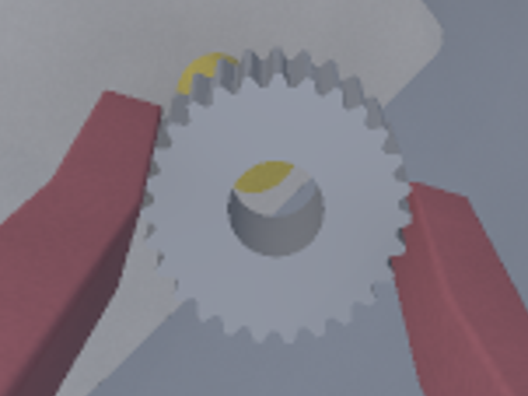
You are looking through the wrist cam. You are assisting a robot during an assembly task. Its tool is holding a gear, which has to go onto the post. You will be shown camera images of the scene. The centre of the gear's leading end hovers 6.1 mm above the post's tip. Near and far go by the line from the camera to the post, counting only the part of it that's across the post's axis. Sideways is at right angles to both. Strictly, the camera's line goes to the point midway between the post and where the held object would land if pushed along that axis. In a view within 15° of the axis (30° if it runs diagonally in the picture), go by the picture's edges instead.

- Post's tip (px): [259, 151]
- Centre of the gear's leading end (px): [274, 172]
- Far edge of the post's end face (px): [281, 181]
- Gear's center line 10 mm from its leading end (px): [275, 204]
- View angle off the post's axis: 32.7°
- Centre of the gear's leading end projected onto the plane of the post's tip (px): [259, 151]
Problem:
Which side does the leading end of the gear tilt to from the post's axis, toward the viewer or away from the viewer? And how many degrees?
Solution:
Away, 15.4°
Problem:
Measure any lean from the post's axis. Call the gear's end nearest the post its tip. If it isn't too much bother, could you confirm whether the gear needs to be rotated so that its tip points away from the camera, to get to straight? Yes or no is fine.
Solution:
No
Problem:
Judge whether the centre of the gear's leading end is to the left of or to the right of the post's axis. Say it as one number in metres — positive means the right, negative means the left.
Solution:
0.0000
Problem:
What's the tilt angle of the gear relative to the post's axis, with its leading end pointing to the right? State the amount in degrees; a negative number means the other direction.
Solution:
13.2
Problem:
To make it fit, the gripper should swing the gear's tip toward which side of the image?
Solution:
Left
